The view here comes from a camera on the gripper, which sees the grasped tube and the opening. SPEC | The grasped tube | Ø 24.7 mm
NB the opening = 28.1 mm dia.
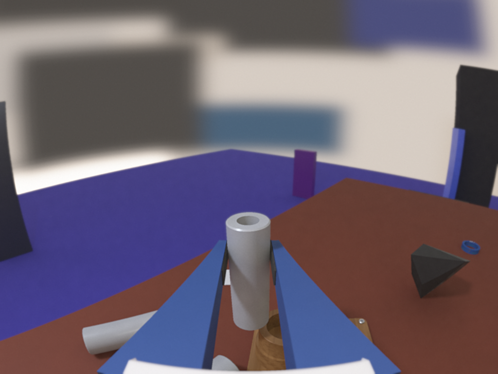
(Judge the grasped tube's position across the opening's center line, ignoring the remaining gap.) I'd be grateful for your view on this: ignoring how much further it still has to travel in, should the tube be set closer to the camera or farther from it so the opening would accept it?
farther

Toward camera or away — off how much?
4.8 mm toward the camera.

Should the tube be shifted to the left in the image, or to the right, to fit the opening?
It should be shifted to the right.

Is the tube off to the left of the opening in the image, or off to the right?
It's off to the left.
